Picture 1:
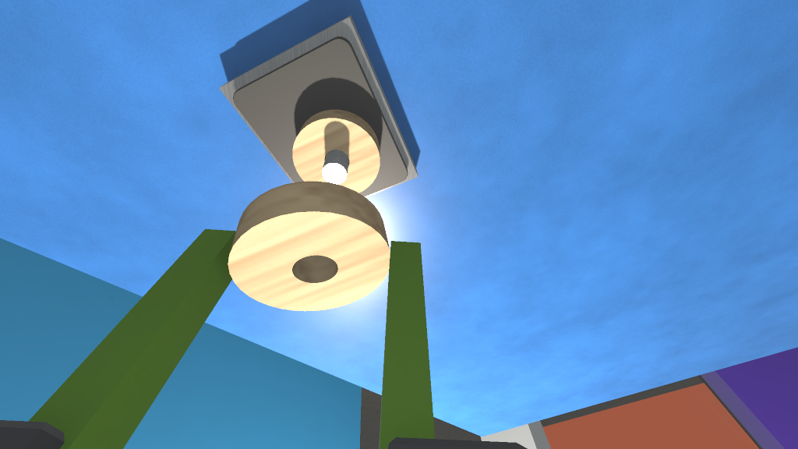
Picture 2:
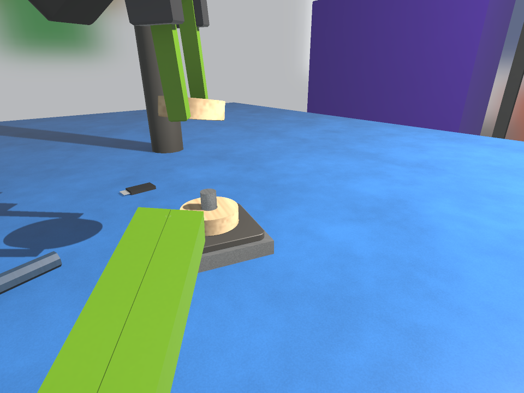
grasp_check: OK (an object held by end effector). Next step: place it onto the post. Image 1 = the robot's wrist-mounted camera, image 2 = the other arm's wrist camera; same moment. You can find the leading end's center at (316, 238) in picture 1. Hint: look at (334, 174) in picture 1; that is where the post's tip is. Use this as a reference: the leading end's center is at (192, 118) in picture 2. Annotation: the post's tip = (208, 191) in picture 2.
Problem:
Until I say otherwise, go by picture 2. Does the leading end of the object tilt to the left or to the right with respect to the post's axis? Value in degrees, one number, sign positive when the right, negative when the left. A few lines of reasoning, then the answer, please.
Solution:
Leading end at (192, 118)
10 mm back along its center line: (192, 100)
If it were straight, that would be at (190, 100)
The difference has a component of 1.8 px to the right
At about 1.73 px/mm, that's 1.8 / 1.73 = 1.0 mm
Its back end leans asin(1.0 / 10) = 6° that way, so its leading end points to the left
So: -6
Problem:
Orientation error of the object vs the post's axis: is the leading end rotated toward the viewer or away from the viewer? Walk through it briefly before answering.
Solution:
If it were straight, the object would be seen about 82° from end-on
It's seen about 88° from end-on
Its back end leans 88 - 82 = 6° away from the viewer, so its leading end points toward the viewer
So: Toward
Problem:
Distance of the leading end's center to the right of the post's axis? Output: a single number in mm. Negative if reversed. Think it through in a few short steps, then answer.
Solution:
Leading end at (192, 118), post at (208, 191)
Gap along the axis ≈ 47.1 mm
Pushed straight on, it lands at (198, 191)
Its miss has a component of 9.4 px to the left
Scale that way ≈ 1.55 px/mm
Offset = 9.4 / 1.55 = 6.1 mm
So: -6.1
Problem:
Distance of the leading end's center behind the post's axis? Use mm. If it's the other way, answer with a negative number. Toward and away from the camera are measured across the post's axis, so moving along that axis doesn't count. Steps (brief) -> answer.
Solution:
Picture 2: leading end at (192, 118), post at (208, 191)
Picture 1: leading end at (316, 238), post at (334, 174)
Let g be the gap along the axis, d the offset away from picture 2's camera, and s the offset to the right in picture 2
s ≈ -6.1 mm
In picture 2 it looks 44.5 mm out along the axis: 0.93 g + 0.36 d + 0.01 s = 44.5
In picture 1 it looks -1.4 mm across the axis (right is positive): 0.88 d + 0.48 s = -1.4
Solving: g = 47.2 mm, d = 1.7 mm
So: 1.7
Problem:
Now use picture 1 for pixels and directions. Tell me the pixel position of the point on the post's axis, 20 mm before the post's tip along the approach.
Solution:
(328, 201)
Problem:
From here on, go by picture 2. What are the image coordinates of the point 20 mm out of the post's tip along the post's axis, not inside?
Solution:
(205, 162)
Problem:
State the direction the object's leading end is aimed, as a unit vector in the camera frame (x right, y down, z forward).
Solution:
[-0.07, 0.96, 0.26]
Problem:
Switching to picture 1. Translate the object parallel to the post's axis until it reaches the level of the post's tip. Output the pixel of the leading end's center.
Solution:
(333, 160)
